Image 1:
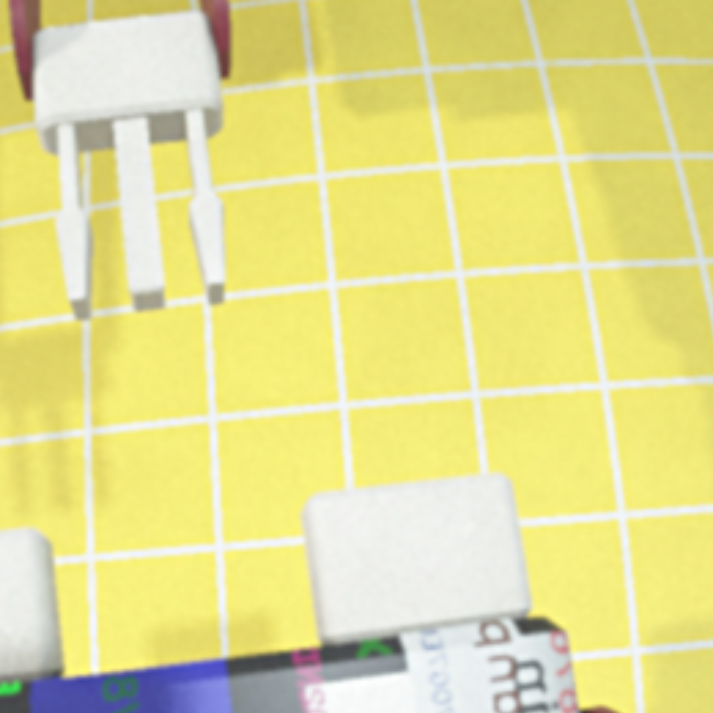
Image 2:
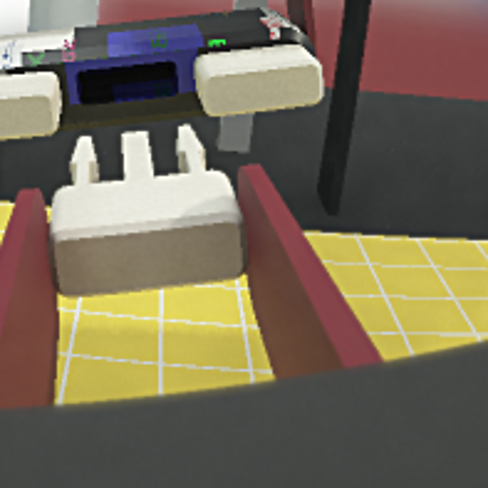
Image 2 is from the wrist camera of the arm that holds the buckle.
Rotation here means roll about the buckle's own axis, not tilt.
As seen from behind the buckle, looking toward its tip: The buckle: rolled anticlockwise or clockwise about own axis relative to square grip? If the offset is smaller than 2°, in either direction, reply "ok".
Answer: ok
